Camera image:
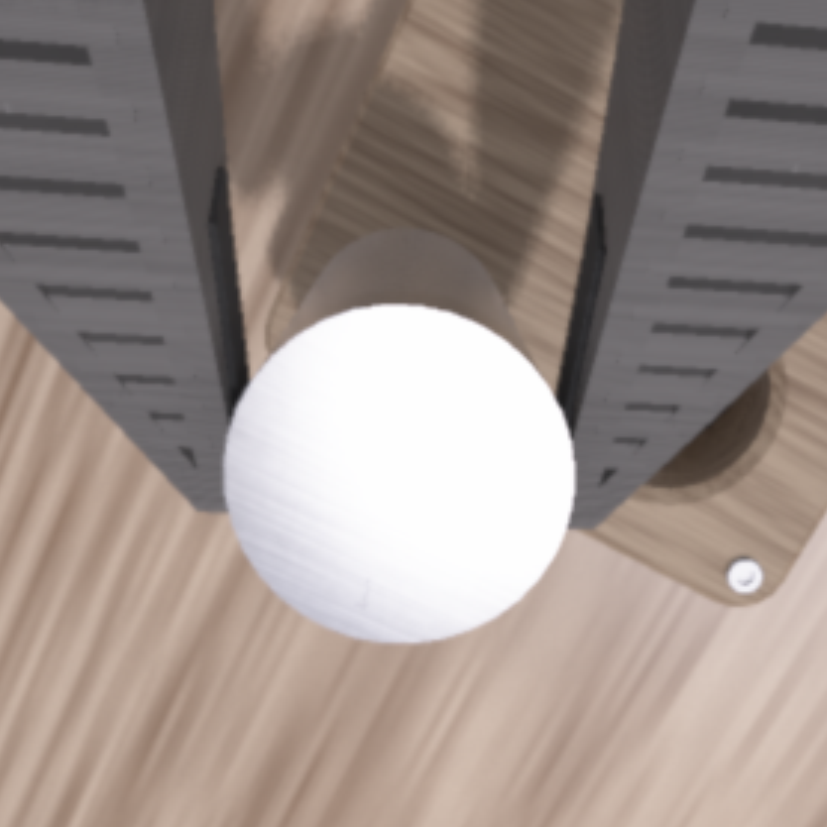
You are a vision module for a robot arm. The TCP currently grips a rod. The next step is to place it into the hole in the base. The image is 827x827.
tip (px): (406, 331)
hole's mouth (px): (670, 393)
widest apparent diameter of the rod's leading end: 203 px
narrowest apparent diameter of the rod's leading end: 198 px
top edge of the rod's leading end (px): (403, 228)
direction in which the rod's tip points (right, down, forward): [-0.08, -0.35, 0.93]
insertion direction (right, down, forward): [0.05, -0.29, 0.95]
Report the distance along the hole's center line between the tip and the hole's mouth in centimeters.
Unclear when looking along the axis: roughly 0 to 1.6 cm. A side view would settle it.
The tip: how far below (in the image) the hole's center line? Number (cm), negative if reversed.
-0.8
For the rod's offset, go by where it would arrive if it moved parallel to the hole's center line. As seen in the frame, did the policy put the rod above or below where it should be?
Above
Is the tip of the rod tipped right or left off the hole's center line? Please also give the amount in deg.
left, 8 degrees
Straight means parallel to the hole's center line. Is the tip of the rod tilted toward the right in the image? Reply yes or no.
no
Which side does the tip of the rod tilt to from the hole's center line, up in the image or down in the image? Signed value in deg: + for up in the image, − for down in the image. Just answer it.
+3
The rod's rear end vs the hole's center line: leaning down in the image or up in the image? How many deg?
down, 3 degrees
